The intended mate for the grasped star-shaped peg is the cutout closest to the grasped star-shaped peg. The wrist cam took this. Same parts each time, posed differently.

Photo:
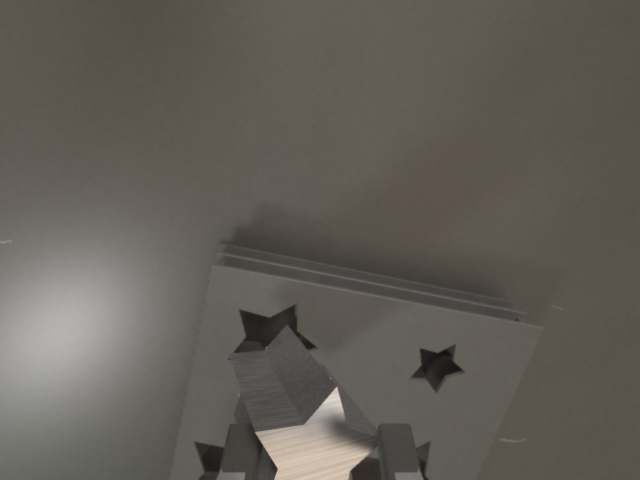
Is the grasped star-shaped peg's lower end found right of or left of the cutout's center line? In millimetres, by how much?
0 mm

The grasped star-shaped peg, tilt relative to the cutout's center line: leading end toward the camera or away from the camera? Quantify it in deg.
away, 10 degrees

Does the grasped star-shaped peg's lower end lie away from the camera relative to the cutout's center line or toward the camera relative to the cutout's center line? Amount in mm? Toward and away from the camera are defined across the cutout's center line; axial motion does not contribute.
away, 3 mm

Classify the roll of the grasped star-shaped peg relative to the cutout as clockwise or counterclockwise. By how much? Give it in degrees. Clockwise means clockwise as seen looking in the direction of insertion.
counterclockwise, 15 degrees
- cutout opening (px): (272, 341)
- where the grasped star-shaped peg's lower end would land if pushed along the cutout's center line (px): (273, 346)
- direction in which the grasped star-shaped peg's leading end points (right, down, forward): [-0.33, -0.13, 0.93]
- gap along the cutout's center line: 22 mm

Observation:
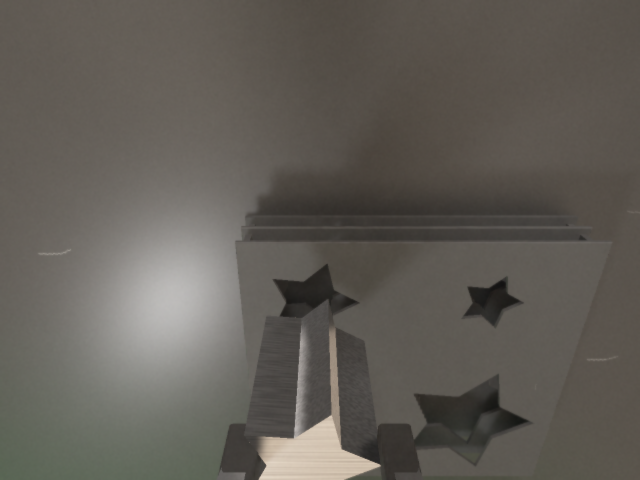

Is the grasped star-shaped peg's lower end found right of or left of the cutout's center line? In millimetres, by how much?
0 mm

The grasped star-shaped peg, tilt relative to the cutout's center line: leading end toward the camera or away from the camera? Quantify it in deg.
0 degrees

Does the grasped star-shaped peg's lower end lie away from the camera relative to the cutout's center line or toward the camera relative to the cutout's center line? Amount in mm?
0 mm

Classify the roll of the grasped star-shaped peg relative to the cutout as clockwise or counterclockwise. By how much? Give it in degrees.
0 degrees
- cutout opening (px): (312, 303)
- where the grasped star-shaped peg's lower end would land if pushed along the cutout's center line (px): (312, 303)
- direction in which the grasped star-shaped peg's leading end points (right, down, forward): [0.00, -0.44, 0.90]
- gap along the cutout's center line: 27 mm

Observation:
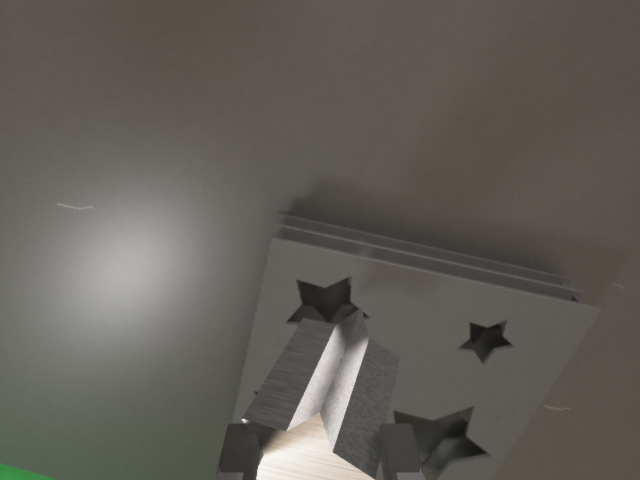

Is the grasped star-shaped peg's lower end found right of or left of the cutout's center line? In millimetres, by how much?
right, 8 mm

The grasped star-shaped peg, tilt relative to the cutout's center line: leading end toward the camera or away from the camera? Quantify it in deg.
away, 4 degrees

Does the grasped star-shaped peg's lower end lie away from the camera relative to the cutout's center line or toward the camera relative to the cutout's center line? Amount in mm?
toward, 4 mm

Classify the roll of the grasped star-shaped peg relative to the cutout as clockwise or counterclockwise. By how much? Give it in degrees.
counterclockwise, 17 degrees
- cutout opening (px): (326, 309)
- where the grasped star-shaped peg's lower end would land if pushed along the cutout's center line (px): (341, 301)
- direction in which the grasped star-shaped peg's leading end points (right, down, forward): [0.29, -0.37, 0.88]
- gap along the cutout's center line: 35 mm

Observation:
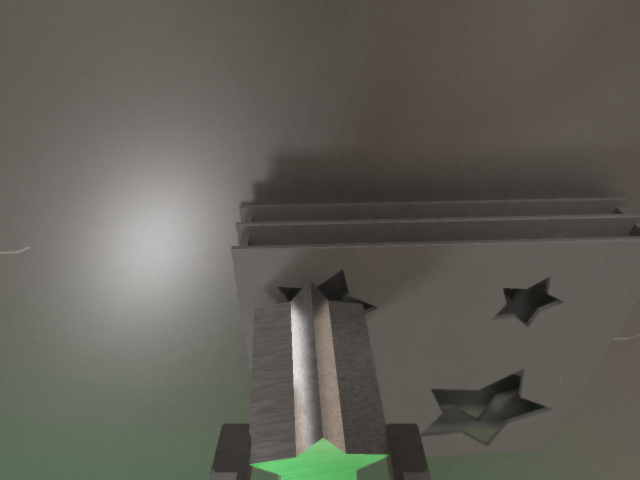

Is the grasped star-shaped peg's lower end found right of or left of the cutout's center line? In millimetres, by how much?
left, 6 mm

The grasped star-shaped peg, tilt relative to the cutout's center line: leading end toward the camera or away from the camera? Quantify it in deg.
toward, 6 degrees

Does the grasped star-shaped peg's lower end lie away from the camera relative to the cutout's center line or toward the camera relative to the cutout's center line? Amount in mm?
toward, 1 mm

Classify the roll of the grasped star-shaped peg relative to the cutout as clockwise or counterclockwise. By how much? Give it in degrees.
counterclockwise, 16 degrees
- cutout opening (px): (323, 309)
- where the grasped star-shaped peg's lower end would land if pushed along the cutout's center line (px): (308, 309)
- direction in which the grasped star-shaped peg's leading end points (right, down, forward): [-0.08, -0.68, 0.73]
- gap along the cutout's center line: 4 mm

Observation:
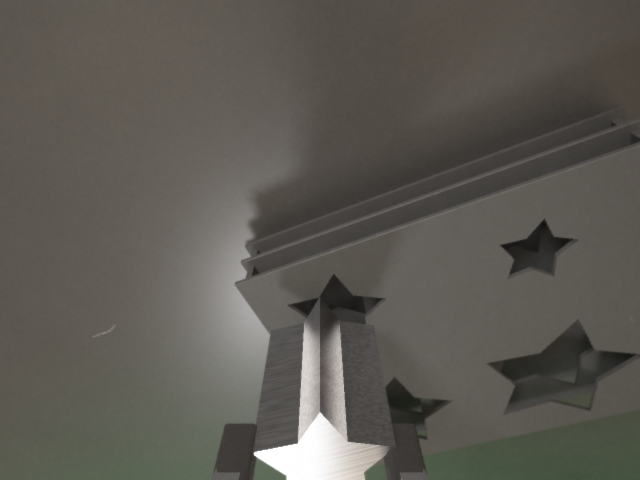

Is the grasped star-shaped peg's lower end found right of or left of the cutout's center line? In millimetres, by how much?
left, 6 mm

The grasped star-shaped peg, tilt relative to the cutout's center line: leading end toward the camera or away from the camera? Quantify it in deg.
away, 8 degrees

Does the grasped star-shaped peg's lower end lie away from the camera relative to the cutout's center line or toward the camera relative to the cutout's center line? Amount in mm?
away, 2 mm

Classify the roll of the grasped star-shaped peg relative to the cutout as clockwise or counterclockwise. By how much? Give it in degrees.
clockwise, 2 degrees
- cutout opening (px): (337, 313)
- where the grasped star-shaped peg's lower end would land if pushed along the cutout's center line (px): (323, 316)
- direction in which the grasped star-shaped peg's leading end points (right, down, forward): [0.00, -0.44, 0.90]
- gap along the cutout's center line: 14 mm

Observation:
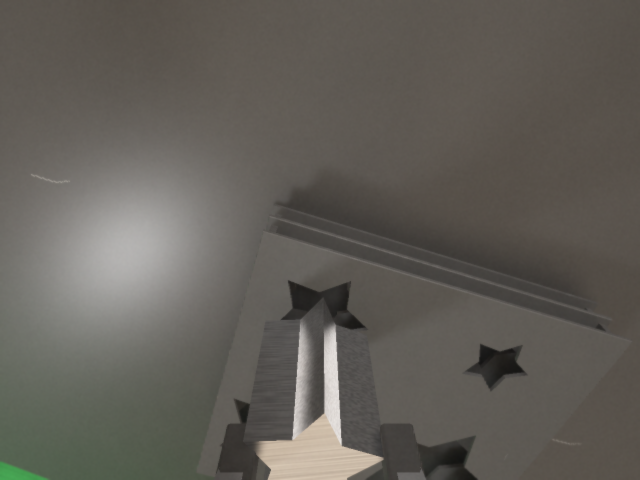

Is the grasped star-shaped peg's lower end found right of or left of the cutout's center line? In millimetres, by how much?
left, 2 mm

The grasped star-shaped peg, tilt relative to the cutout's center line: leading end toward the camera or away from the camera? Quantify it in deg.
0 degrees

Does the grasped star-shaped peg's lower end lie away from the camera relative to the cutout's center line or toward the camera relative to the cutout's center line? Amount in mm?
away, 3 mm

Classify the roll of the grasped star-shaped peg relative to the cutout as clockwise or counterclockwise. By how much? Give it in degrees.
counterclockwise, 25 degrees
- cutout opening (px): (319, 316)
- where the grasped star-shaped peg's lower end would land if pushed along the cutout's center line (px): (315, 322)
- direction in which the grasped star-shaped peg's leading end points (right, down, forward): [0.00, -0.44, 0.90]
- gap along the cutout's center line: 13 mm

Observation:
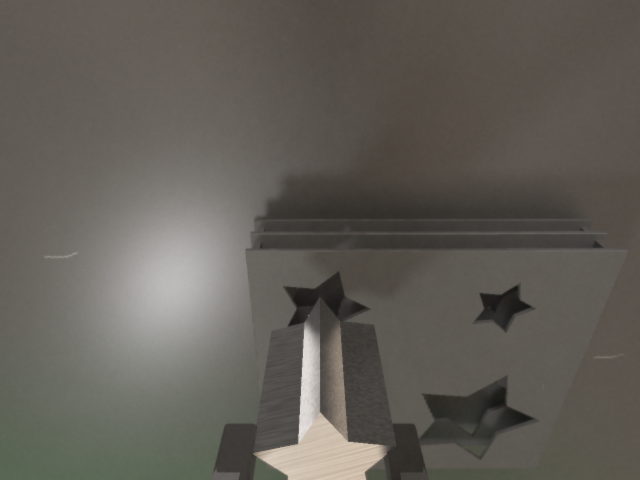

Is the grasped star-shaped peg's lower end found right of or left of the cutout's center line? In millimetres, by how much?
0 mm

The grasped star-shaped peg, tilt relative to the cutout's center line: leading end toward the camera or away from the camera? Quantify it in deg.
away, 4 degrees

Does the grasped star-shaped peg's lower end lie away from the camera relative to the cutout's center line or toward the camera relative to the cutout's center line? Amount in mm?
toward, 3 mm

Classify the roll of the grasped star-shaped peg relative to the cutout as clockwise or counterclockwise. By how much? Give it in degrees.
counterclockwise, 22 degrees
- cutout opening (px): (323, 309)
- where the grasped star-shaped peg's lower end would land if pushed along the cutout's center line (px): (323, 303)
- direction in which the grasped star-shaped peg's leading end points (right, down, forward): [0.00, -0.44, 0.90]
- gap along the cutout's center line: 25 mm

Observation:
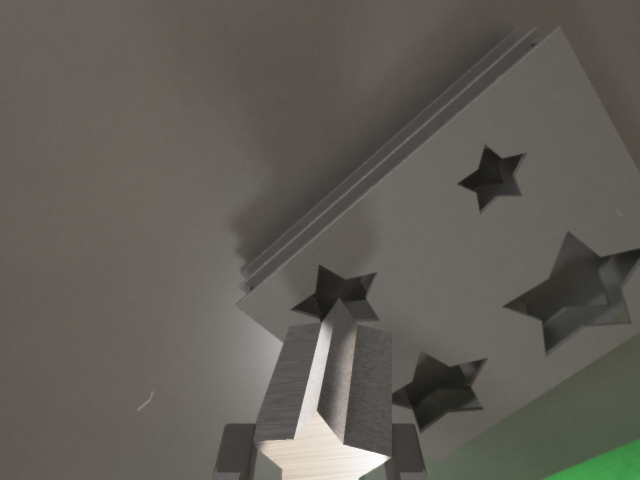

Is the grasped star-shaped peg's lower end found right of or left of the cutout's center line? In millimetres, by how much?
left, 3 mm

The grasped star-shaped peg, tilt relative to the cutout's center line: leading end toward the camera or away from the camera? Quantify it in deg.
away, 3 degrees

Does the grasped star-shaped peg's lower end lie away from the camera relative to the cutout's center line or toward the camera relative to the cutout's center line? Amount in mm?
away, 4 mm

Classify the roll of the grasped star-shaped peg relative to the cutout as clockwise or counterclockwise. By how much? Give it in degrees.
clockwise, 22 degrees
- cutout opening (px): (339, 302)
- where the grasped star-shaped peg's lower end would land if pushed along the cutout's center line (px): (333, 312)
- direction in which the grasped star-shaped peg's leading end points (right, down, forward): [0.15, -0.43, 0.89]
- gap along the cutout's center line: 21 mm
